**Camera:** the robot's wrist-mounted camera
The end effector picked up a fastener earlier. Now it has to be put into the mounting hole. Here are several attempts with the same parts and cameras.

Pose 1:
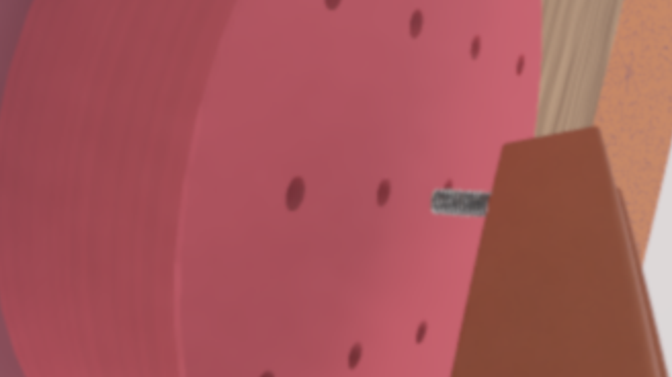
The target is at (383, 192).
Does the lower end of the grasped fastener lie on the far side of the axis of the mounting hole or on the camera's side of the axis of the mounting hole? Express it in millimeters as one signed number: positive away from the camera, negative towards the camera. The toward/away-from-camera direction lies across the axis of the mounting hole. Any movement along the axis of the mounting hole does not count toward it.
+3.2
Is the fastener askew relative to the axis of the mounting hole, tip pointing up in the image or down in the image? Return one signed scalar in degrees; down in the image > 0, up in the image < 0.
+8
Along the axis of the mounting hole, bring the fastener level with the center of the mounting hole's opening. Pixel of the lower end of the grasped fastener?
(392, 191)
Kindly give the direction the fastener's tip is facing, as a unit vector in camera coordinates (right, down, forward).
[-0.92, -0.05, 0.39]
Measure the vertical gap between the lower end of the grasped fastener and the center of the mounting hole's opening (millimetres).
7.4

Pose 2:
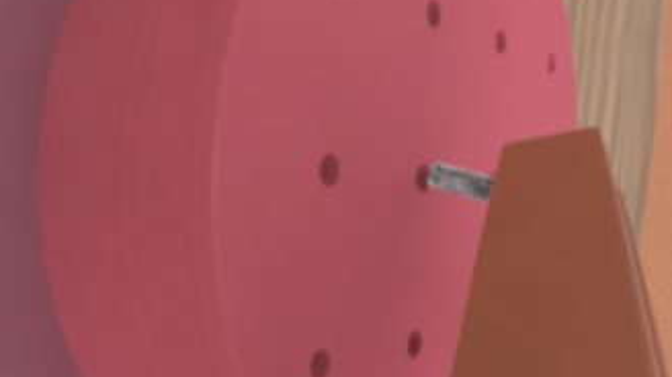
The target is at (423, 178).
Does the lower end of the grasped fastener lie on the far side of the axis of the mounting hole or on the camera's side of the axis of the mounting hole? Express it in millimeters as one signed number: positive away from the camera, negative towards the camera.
-0.9
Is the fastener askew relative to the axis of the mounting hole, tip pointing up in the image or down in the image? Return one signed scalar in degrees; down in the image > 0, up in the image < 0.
-11
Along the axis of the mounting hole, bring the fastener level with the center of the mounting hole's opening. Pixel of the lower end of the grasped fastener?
(420, 173)
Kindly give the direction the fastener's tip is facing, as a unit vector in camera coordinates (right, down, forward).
[-0.87, -0.23, 0.44]
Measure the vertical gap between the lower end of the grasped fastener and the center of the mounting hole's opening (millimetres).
2.5

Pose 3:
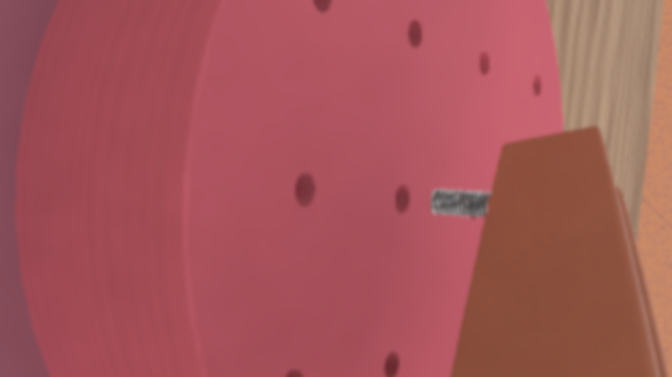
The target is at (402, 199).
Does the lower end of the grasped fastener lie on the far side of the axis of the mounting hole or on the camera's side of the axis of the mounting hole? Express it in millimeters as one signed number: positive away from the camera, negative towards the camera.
0.0
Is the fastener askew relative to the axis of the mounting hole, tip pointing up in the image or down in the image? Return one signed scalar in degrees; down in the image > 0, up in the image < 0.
0
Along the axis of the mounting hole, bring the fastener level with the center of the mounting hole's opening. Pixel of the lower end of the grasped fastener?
(402, 199)
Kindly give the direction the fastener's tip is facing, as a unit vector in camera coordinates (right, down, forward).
[-0.92, -0.05, 0.39]
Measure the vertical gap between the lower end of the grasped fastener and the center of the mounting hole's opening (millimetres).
5.8

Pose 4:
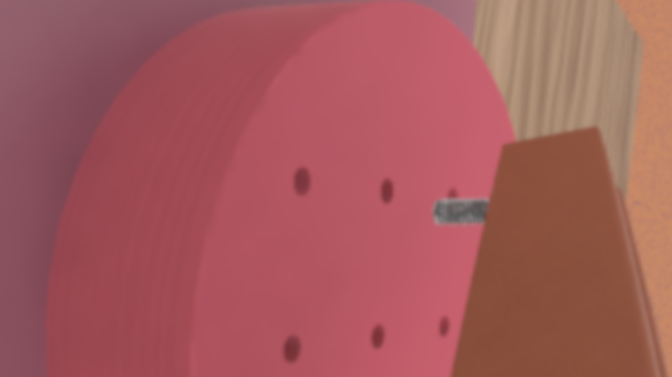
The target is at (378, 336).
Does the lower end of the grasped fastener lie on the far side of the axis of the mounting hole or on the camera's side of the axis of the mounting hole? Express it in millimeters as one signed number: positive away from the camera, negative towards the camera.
-19.6
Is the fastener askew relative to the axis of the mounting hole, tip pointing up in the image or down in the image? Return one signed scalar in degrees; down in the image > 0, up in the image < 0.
+4
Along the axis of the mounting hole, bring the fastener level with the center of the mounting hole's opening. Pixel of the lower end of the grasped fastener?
(330, 204)
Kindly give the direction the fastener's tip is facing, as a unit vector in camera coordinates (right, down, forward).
[-0.93, 0.03, 0.36]
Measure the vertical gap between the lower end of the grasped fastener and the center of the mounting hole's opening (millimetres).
19.8

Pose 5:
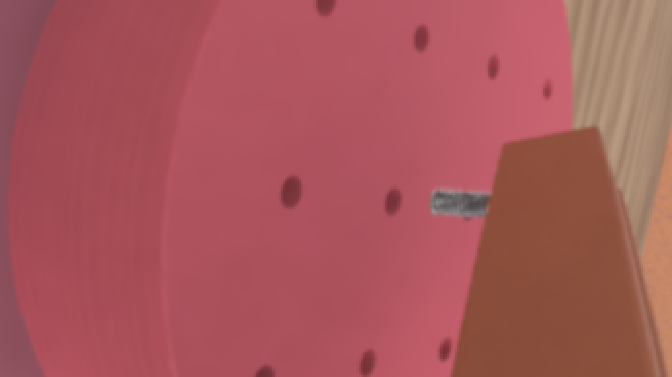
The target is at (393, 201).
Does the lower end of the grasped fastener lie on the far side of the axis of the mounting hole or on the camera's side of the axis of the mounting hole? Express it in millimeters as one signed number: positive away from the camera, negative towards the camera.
-0.2
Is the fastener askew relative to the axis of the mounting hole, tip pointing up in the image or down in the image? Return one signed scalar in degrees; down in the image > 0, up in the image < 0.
+6
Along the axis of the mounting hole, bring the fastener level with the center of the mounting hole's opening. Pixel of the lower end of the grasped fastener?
(394, 193)
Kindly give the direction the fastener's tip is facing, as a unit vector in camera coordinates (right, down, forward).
[-0.92, -0.05, 0.39]
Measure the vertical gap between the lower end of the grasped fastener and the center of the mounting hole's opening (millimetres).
7.6

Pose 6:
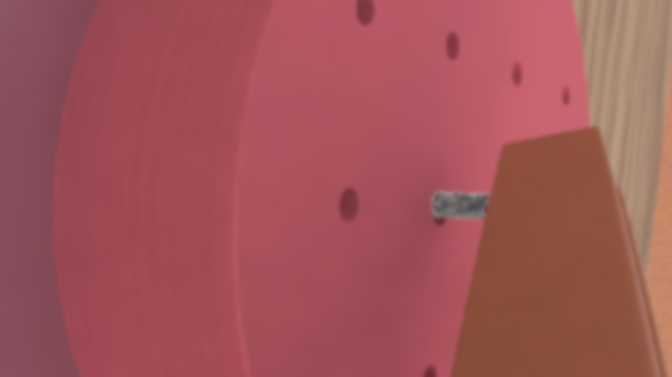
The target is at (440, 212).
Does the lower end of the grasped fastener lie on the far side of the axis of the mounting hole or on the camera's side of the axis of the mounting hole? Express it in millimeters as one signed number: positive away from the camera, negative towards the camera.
-1.8
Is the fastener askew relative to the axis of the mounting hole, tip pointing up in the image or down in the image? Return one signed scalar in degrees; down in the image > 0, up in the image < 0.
+1
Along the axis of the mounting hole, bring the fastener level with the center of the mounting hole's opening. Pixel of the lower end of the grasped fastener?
(435, 204)
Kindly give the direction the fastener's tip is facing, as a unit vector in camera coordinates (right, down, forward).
[-0.92, -0.03, 0.40]
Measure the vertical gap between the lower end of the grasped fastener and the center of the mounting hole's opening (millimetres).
0.2

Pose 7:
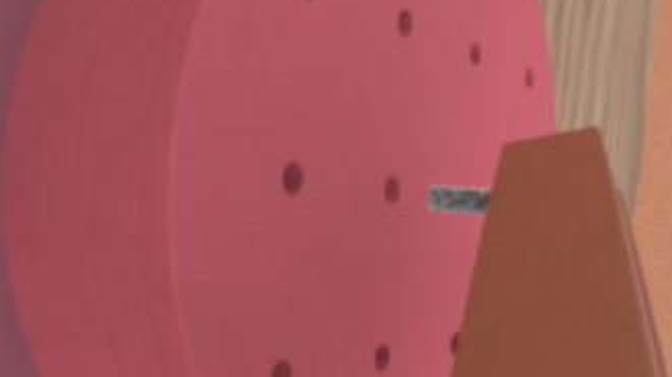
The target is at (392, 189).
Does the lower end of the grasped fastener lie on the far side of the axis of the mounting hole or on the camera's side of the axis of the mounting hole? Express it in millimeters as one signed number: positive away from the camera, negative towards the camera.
+0.6
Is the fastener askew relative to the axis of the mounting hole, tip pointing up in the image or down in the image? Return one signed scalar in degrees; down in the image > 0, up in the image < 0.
-1
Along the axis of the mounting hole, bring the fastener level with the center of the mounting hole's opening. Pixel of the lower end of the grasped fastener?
(393, 195)
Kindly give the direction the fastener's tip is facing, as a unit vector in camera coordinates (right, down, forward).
[-0.94, -0.06, 0.35]
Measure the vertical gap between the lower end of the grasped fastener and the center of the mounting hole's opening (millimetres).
6.9

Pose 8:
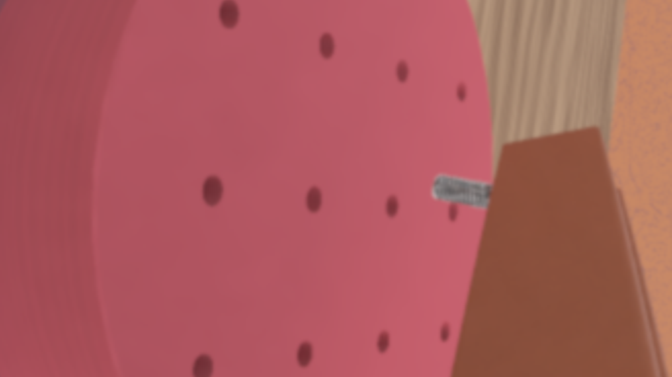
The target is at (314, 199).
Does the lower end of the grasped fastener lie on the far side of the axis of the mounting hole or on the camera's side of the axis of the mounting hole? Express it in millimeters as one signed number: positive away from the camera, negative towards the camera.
-0.5
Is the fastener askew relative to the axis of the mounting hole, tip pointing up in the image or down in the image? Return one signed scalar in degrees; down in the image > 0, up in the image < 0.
-7
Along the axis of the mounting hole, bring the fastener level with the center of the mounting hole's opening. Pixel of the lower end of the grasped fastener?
(313, 180)
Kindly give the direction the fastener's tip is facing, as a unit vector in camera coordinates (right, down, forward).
[-0.86, -0.15, 0.48]
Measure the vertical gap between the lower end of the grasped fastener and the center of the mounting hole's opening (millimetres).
23.8
